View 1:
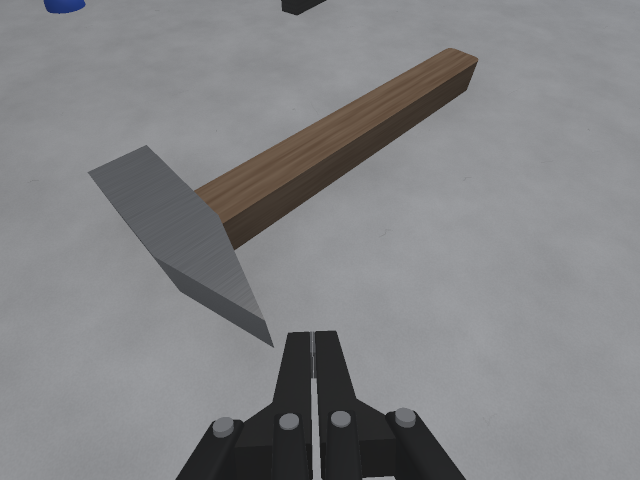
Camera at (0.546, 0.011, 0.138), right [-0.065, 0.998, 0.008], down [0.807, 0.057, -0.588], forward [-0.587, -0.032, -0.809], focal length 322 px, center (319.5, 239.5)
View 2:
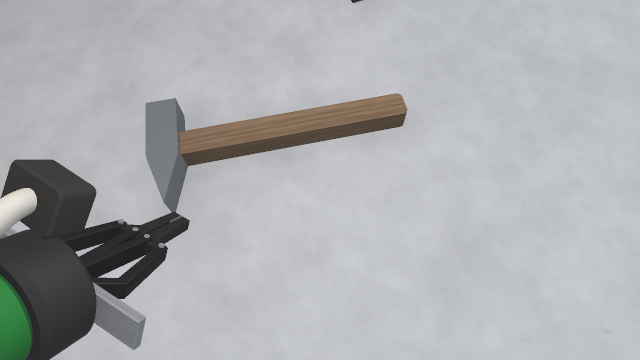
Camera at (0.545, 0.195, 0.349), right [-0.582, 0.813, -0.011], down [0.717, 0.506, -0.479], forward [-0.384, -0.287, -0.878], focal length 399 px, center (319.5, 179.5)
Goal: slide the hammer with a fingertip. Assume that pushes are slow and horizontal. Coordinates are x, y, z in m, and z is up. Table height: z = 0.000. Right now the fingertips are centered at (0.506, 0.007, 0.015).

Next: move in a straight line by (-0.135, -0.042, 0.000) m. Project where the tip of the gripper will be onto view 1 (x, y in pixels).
(263, 126)

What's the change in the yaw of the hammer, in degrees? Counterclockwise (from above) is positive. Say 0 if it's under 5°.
38
